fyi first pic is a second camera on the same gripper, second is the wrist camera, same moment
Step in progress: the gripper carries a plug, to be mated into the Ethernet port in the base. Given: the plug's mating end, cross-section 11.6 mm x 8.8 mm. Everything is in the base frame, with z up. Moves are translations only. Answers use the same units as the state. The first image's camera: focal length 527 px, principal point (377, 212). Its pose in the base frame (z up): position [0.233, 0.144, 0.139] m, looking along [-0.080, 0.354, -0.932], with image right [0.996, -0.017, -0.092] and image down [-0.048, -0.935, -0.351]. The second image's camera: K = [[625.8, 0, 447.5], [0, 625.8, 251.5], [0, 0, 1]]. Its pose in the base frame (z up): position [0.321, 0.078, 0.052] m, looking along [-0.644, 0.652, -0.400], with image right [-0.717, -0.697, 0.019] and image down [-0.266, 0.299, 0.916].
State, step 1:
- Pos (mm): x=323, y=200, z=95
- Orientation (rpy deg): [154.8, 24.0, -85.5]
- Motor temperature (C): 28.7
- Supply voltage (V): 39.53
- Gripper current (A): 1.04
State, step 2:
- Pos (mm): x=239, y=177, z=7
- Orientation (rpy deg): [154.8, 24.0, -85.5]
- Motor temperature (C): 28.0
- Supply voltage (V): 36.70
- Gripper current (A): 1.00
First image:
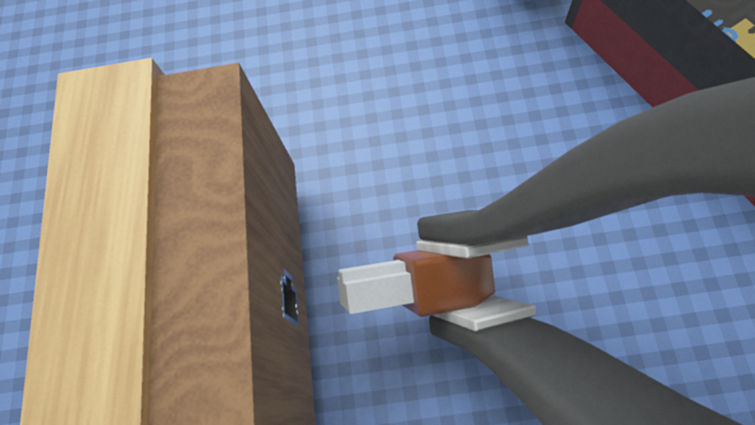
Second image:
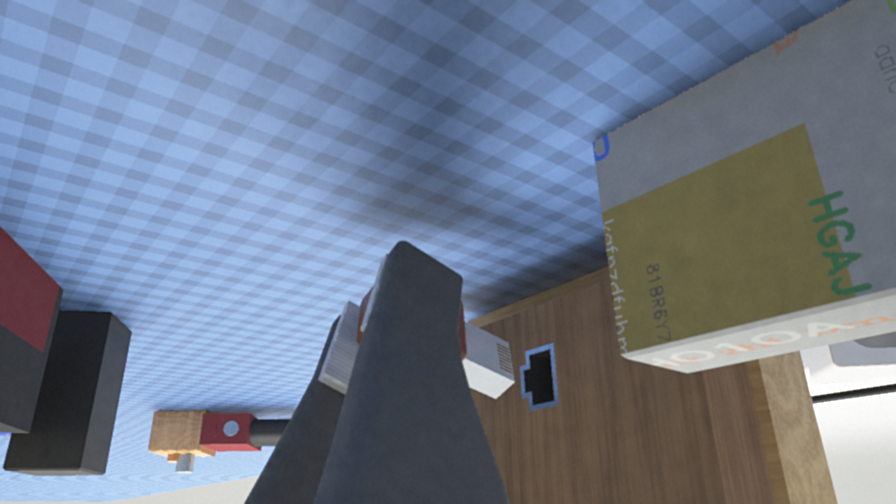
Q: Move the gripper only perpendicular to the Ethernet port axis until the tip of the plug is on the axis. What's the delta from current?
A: x=0, y=0, z=0

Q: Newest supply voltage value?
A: 36.70 V

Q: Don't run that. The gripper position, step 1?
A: x=323, y=200, z=95
